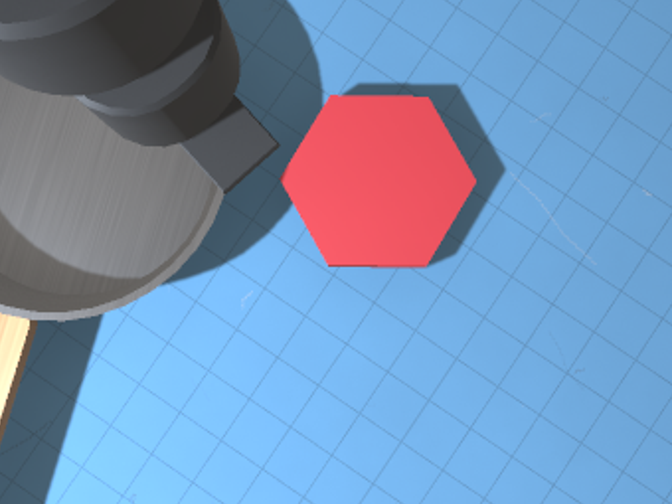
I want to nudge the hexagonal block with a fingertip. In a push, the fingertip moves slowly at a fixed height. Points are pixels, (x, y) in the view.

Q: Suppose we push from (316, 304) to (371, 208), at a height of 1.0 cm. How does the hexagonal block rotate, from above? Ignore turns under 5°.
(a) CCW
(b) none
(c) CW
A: b
